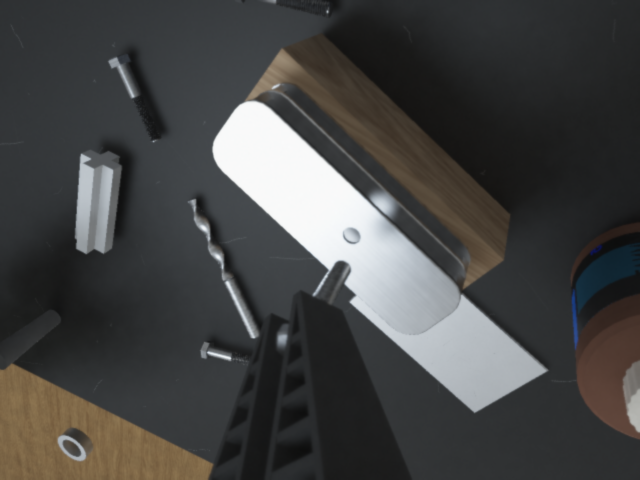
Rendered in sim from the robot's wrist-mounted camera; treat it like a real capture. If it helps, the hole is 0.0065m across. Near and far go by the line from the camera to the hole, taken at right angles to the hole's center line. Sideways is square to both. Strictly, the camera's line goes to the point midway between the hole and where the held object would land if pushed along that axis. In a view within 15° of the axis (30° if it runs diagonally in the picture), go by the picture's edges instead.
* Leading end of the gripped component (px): [342, 267]
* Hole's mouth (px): [351, 235]
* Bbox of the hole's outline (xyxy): [342, 226, 361, 244]
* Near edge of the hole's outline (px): [356, 228]
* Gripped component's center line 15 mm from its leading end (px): [327, 293]
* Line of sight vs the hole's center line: 32°
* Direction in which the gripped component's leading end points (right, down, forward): [0.33, -0.44, 0.84]
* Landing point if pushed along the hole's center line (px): [358, 243]
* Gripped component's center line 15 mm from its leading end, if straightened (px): [325, 293]
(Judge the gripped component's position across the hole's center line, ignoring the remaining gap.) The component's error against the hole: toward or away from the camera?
Away
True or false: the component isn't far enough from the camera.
False
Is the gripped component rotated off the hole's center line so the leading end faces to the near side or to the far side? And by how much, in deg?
Far side, 2°
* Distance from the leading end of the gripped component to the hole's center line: 3.3 mm
